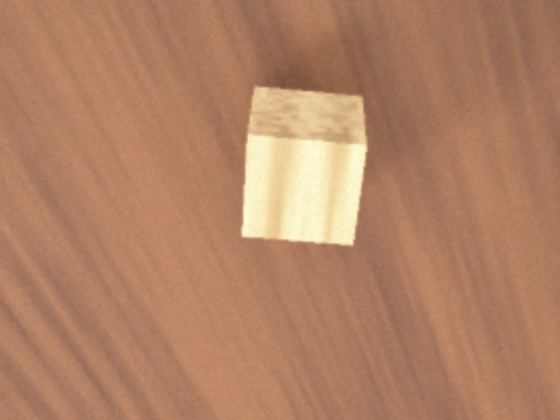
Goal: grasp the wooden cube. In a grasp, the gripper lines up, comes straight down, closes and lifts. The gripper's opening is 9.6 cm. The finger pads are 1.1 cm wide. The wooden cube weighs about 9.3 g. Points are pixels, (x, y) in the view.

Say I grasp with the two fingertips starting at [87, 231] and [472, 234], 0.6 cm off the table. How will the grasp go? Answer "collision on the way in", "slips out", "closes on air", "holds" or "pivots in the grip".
closes on air
